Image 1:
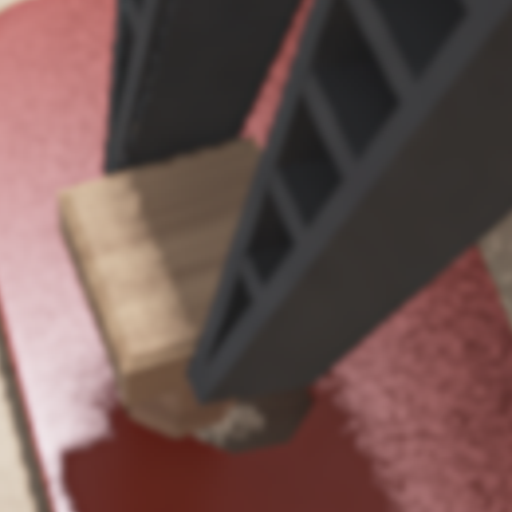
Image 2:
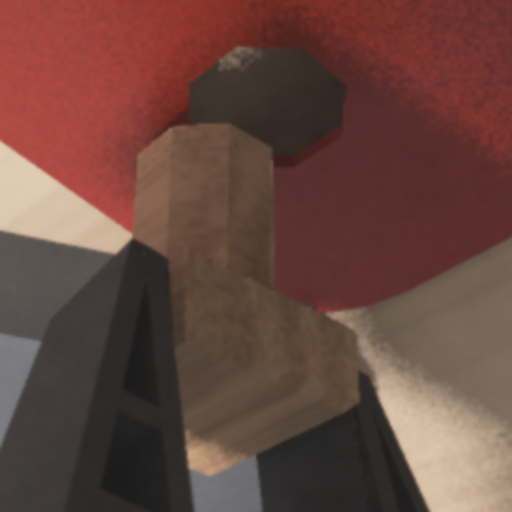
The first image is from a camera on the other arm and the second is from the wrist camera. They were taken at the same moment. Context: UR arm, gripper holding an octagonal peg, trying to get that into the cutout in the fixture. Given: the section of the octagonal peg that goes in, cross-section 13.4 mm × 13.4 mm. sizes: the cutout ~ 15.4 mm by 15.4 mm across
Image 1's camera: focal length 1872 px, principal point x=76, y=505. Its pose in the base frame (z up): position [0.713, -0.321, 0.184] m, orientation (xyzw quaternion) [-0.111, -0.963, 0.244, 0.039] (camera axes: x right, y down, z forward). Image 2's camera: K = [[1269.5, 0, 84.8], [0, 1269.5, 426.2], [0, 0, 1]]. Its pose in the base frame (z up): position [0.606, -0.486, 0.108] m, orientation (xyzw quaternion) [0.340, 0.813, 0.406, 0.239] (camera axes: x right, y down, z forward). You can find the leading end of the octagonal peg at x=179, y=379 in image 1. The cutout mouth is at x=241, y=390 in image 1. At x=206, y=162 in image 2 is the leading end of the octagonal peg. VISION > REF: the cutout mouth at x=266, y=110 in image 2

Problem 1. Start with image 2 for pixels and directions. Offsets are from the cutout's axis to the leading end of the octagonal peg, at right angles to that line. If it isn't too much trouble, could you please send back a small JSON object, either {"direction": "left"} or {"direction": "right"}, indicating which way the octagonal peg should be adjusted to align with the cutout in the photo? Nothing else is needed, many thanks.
{"direction": "right"}
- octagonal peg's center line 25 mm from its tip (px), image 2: x=200, y=375

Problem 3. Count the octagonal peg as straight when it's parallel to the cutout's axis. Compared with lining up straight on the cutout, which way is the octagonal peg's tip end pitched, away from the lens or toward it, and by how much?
Toward the lens, 7°
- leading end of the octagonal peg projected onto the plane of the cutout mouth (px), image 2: x=208, y=141

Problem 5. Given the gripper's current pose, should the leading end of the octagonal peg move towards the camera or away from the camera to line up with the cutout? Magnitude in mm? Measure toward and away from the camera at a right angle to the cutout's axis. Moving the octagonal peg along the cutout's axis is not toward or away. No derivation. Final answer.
towards, 4.5 mm

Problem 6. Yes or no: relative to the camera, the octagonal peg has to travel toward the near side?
Yes
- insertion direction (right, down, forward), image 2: [0.11, -0.82, 0.56]

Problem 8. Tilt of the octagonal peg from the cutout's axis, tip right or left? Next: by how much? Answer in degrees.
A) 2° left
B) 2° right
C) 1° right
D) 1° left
A

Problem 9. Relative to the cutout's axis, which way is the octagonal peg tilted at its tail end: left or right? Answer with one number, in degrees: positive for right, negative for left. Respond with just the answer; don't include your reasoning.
2
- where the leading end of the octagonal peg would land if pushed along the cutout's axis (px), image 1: x=177, y=395
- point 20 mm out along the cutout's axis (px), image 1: x=261, y=284
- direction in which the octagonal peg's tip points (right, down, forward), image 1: [0.01, 0.37, 0.93]

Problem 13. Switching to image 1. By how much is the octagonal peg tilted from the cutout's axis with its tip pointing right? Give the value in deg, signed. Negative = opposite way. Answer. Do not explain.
0

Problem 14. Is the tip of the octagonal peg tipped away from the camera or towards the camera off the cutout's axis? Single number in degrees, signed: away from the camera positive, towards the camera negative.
7
